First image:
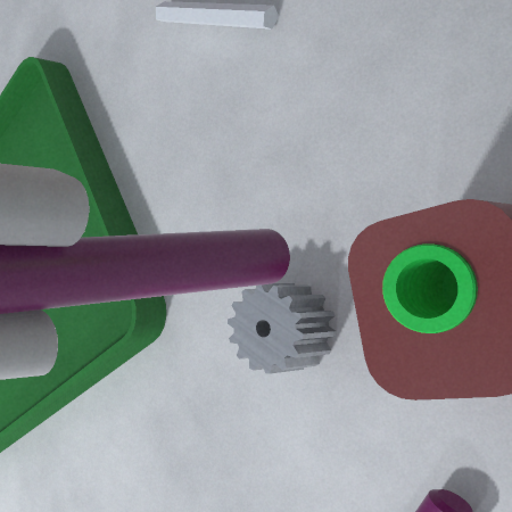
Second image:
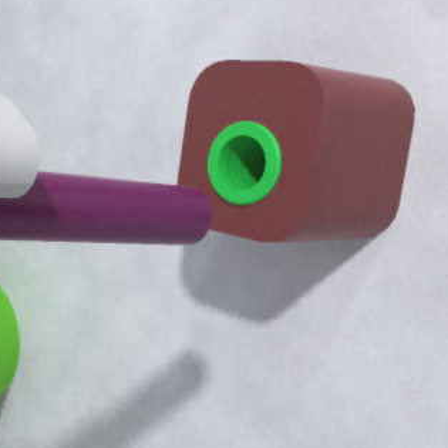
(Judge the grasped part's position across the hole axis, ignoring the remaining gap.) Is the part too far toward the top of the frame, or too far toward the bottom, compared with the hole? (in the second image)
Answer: Too far toward the bottom

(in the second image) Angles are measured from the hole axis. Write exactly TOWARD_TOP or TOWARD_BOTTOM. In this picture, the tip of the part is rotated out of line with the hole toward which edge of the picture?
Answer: TOWARD_BOTTOM

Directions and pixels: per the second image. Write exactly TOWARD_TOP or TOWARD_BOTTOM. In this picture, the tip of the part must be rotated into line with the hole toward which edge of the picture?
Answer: TOWARD_TOP

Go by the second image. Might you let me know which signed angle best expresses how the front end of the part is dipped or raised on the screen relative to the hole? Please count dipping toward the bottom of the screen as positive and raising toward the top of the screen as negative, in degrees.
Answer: +3°

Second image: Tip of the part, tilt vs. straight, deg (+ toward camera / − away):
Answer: -3°

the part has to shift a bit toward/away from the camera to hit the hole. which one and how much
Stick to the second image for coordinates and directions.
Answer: away, 13.6 mm
